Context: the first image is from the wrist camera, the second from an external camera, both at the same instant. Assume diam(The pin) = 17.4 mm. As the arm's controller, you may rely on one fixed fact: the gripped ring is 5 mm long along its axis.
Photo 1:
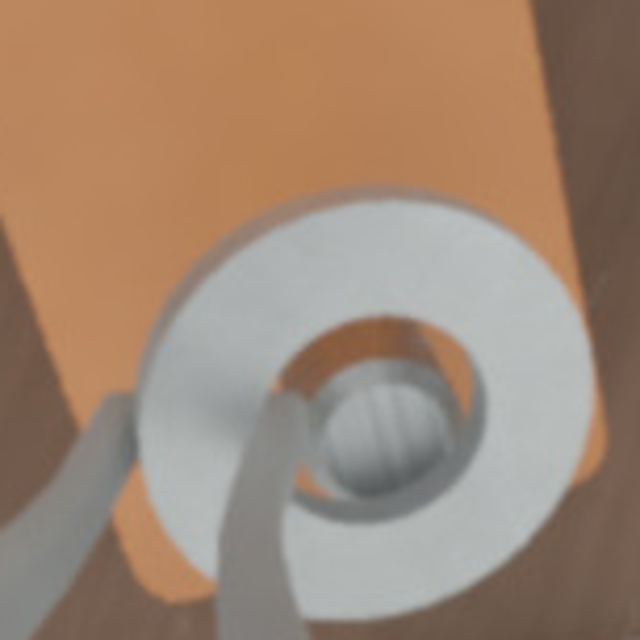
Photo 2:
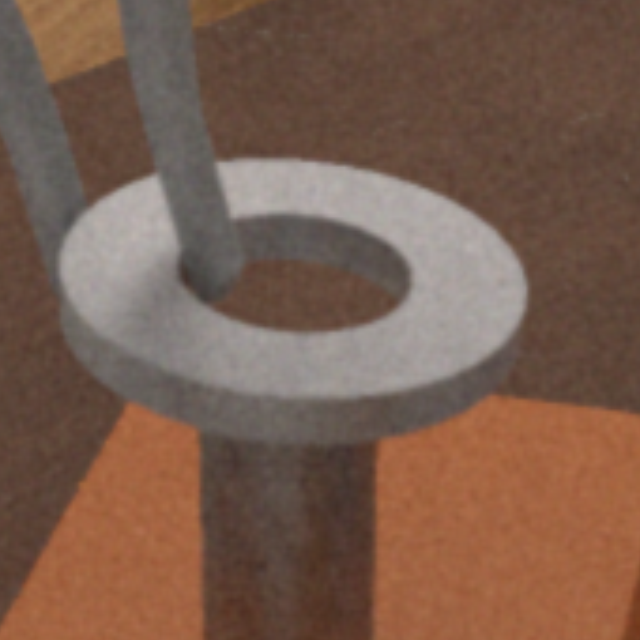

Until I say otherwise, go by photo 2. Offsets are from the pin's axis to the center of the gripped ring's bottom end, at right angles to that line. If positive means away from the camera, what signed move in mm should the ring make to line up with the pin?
-6.6 mm
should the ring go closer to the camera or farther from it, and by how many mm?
closer to the camera, 6.6 mm
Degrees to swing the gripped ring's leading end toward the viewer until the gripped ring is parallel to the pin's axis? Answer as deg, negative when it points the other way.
2
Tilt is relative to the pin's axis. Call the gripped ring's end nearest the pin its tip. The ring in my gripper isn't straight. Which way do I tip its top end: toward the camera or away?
Away from the camera.
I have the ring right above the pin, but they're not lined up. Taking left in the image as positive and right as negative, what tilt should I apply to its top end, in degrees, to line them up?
4°
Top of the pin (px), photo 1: [386, 443]
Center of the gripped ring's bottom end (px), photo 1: [363, 399]
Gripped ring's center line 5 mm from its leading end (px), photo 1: [375, 421]
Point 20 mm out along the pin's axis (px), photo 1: [425, 542]
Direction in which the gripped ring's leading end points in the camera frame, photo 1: [-0.35, -0.45, 0.82]
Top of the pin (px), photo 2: [288, 368]
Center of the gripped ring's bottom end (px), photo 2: [292, 318]
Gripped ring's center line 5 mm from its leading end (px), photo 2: [295, 274]
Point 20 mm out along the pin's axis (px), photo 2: [287, 181]
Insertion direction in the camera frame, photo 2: [-0.05, 0.84, 0.53]
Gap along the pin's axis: 1.7 mm
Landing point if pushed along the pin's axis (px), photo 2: [292, 333]
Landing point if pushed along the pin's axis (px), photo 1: [360, 392]
